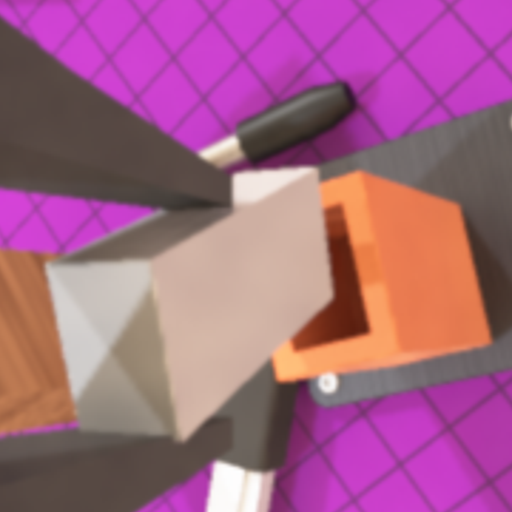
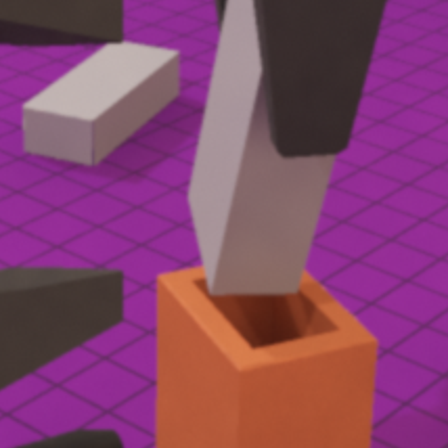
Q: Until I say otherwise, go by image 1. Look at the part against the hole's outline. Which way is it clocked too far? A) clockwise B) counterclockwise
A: A
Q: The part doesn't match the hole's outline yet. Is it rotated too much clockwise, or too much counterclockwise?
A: It's rotated too much clockwise.
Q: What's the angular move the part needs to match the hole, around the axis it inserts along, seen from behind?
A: 13.4 degrees counterclockwise
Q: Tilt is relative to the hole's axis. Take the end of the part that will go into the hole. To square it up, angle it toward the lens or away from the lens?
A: Toward the lens
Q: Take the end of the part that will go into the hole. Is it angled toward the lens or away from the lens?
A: Away from the lens
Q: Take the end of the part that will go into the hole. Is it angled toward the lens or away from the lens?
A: Away from the lens
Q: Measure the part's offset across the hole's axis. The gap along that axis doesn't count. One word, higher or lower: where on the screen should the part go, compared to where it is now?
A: lower
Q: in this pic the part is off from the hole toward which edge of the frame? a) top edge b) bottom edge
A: a
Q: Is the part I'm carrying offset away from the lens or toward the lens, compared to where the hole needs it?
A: It's offset away from the lens.
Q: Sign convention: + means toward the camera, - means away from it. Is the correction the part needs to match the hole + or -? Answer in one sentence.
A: The correction is +.
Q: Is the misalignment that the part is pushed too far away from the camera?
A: Yes
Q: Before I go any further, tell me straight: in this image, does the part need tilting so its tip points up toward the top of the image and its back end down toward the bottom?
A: No
